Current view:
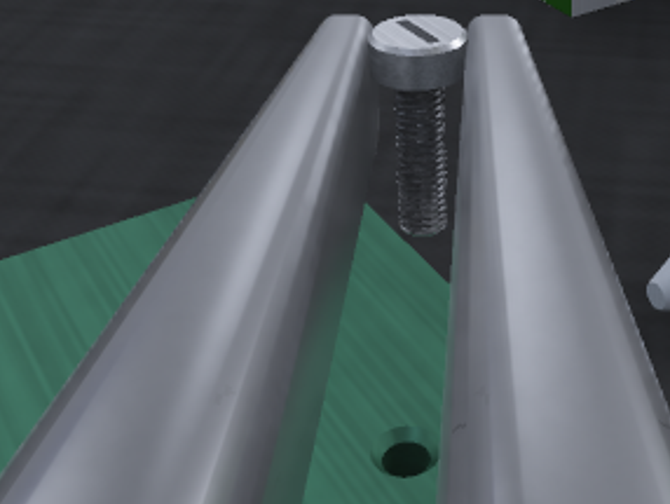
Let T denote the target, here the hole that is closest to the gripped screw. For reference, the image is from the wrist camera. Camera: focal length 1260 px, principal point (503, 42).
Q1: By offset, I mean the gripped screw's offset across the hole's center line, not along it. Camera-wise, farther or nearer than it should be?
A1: Farther

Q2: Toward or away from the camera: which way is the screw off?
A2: Away from the camera

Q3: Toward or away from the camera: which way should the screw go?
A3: Toward the camera

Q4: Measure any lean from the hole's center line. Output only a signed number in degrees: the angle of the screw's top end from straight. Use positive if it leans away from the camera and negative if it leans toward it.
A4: 3

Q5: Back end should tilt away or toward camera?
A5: toward

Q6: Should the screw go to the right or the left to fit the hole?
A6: It should go to the left.

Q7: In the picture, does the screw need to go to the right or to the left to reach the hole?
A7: It needs to go to the left.
